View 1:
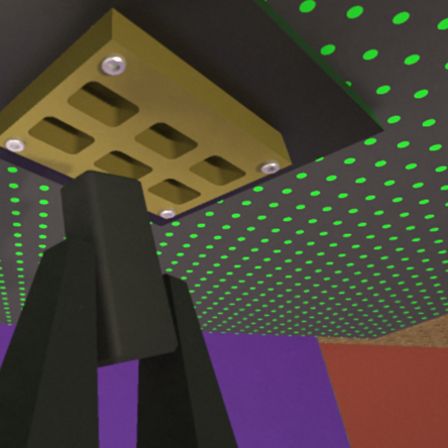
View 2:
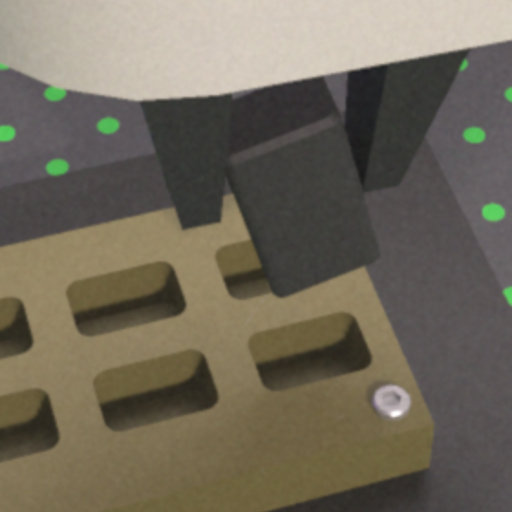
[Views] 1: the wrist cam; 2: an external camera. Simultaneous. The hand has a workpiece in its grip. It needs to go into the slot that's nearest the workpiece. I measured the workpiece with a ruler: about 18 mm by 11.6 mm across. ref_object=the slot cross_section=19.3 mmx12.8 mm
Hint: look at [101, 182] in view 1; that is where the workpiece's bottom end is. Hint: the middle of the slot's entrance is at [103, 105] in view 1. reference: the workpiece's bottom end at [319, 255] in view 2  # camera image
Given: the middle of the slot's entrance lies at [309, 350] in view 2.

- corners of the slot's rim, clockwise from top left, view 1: [63, 101], [92, 78], [143, 109], [113, 129]
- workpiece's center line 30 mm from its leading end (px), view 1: [125, 327]
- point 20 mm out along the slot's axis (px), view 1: [102, 165]
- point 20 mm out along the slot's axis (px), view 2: [311, 275]
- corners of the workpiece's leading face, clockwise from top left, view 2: [262, 252], [357, 214], [377, 259], [280, 297]
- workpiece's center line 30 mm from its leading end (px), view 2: [278, 136]
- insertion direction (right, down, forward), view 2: [0.00, 0.64, 0.76]
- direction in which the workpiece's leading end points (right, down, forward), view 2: [0.21, 0.57, 0.80]
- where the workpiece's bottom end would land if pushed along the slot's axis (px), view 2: [317, 353]
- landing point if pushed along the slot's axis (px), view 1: [103, 102]
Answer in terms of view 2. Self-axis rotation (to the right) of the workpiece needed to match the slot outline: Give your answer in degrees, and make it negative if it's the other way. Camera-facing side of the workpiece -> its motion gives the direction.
0
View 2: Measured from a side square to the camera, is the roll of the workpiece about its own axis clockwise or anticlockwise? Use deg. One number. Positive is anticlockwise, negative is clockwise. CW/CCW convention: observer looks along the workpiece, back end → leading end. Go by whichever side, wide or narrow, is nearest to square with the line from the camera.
3
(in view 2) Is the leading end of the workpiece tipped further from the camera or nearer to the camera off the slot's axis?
further
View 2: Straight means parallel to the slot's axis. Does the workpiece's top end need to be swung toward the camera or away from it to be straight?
The top end needs to be swung away from the camera.
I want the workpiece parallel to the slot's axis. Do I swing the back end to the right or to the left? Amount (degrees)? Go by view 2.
right, 12°
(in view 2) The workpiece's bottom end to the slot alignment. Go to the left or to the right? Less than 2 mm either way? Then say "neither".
neither
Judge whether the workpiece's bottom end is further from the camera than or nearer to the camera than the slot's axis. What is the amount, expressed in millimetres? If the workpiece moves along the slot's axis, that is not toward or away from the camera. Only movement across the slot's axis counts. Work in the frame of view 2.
nearer, 0.5 mm
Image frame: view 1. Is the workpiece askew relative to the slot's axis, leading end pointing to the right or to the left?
left
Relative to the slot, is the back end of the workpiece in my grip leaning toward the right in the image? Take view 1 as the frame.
Yes
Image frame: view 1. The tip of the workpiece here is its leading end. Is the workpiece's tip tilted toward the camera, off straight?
Yes.
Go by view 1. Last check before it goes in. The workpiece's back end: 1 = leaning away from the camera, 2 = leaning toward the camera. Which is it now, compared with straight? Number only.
1
